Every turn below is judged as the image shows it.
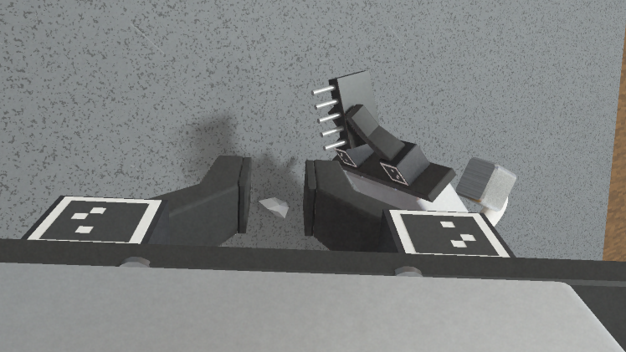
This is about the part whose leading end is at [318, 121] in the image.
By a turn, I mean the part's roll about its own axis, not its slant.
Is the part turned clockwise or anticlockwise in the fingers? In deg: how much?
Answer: 7 deg anticlockwise
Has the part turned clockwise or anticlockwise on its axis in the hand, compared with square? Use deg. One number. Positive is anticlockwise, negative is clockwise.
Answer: 7
